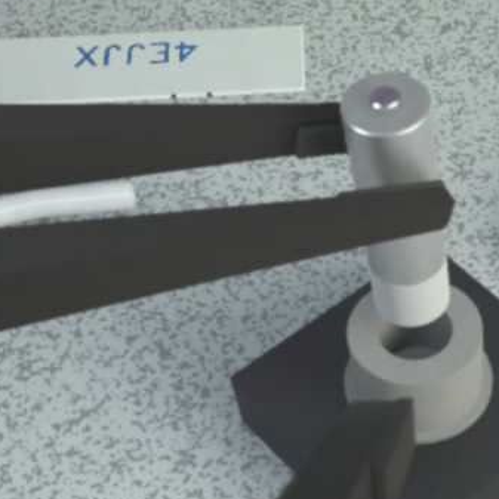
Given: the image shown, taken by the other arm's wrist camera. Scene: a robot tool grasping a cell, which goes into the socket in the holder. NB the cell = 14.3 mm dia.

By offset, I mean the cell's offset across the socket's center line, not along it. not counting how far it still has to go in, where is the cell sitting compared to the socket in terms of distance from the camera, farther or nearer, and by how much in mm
farther, 2 mm
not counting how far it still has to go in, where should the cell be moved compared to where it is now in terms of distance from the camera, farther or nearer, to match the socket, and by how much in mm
nearer, 2 mm
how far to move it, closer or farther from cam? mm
closer, 2 mm
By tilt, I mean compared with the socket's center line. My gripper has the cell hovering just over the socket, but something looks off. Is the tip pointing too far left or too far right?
Too far right.
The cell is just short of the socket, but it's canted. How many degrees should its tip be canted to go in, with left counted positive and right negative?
+2°
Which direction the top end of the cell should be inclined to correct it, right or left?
It should be inclined to the right.
